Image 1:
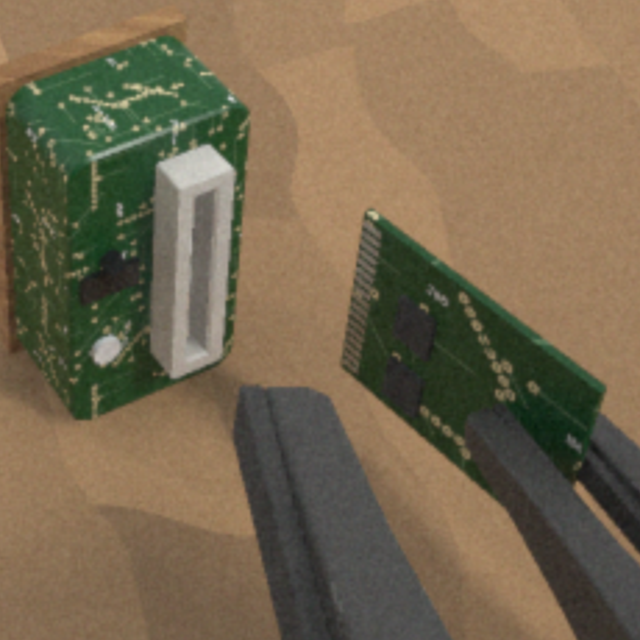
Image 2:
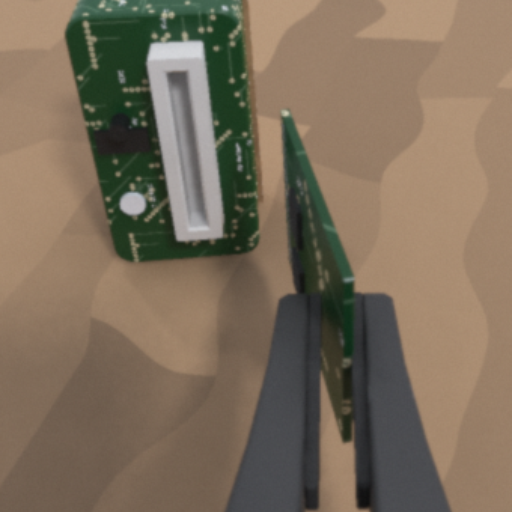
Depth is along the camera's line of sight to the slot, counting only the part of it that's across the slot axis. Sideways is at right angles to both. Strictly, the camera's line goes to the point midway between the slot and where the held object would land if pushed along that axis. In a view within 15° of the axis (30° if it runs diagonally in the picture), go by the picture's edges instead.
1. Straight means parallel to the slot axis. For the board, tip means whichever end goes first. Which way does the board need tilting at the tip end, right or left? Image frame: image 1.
Right
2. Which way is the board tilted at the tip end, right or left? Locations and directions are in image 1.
Left
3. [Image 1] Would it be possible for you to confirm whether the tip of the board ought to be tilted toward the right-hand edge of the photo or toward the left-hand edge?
It ought to be tilted toward the right-hand edge.
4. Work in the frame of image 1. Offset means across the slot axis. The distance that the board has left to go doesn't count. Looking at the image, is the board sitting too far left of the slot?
No
